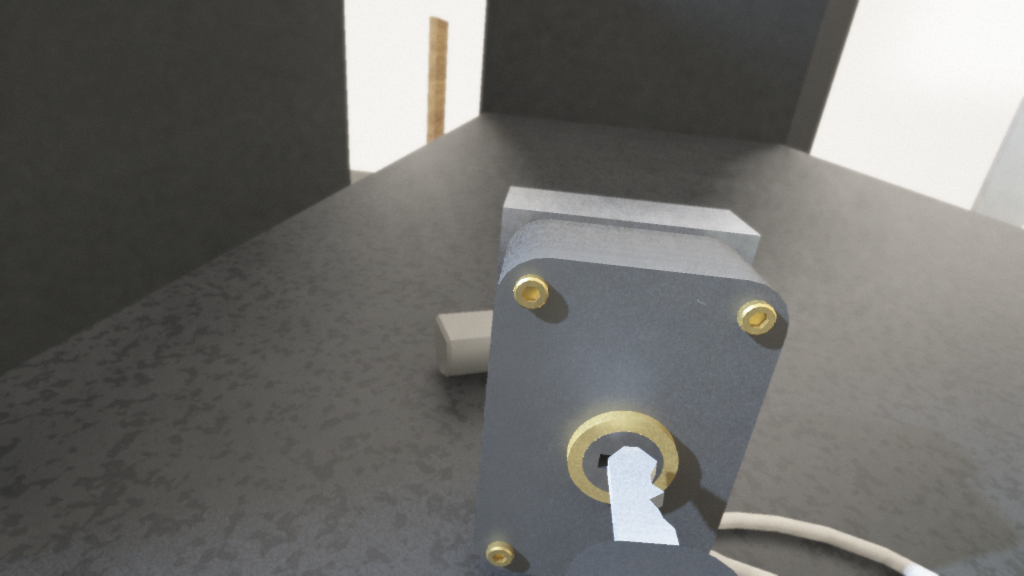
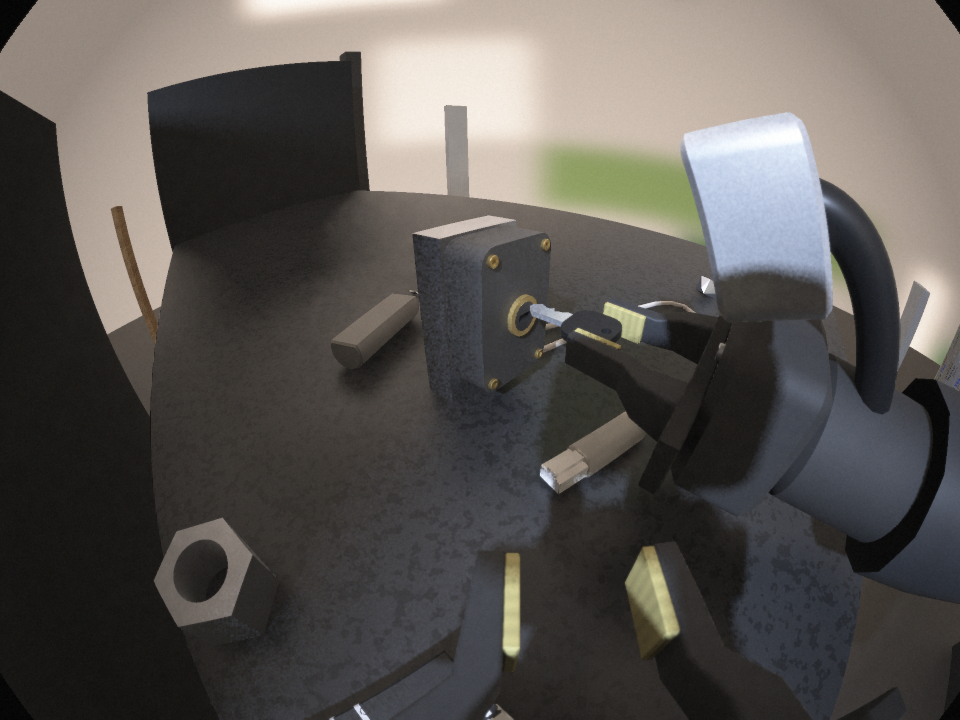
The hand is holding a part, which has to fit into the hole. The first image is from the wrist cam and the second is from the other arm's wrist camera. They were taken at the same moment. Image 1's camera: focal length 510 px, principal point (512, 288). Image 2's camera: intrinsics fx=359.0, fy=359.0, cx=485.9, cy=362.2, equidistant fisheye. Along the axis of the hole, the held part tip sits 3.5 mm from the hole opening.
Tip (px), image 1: (630, 453)
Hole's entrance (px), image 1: (622, 463)
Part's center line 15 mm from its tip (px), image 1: (643, 529)
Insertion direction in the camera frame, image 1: [0.07, -0.40, 0.92]
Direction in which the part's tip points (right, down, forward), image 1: [0.10, -0.36, 0.93]
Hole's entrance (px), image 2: (524, 316)
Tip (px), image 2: (531, 307)
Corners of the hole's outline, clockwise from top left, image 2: (519, 316), (530, 310), (530, 316), (519, 322)
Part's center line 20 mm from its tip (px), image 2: (571, 322)
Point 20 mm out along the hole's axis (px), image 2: (563, 331)
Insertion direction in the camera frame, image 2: [-0.73, -0.38, 0.57]
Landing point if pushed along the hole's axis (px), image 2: (525, 305)
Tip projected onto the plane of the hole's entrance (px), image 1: (627, 438)
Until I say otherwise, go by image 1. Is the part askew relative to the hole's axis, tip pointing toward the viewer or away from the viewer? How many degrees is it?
2° away
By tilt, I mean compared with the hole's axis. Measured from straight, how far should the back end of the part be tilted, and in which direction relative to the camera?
2°, away from the camera
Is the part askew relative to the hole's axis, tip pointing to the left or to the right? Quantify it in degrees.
1° right
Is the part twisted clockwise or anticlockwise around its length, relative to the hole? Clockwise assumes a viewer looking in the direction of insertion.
Anticlockwise
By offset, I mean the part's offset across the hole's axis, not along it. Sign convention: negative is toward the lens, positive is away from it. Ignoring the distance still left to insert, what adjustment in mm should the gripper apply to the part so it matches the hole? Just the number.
5
